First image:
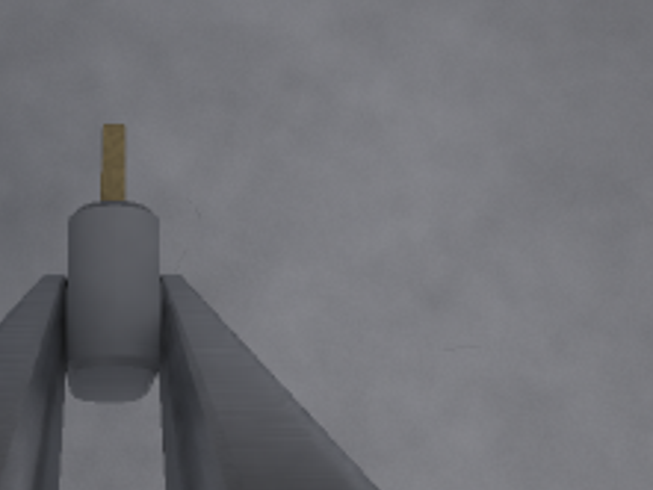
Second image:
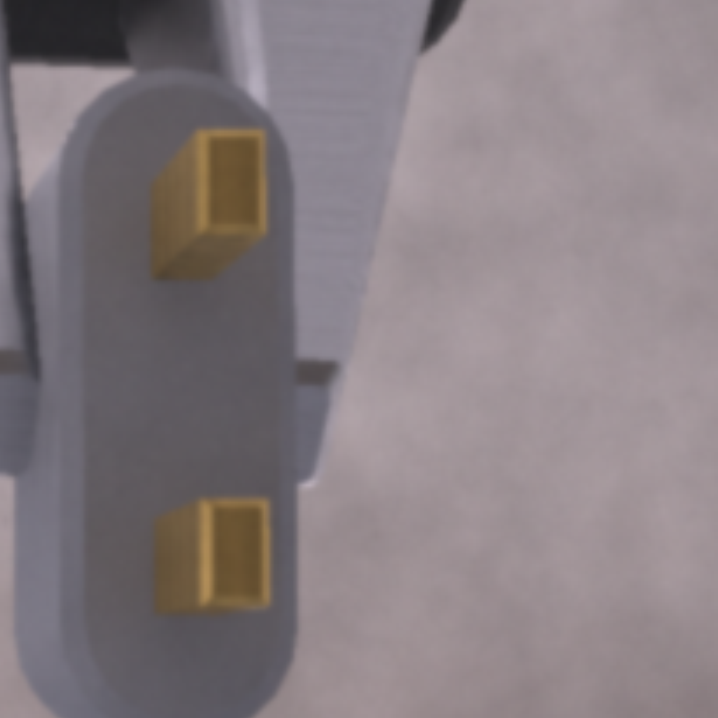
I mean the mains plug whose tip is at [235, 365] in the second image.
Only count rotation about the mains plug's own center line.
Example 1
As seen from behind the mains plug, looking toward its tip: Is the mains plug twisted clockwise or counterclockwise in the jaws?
clockwise
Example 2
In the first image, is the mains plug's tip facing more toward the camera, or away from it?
away
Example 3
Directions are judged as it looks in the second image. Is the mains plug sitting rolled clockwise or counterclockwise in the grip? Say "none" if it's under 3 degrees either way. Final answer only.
none
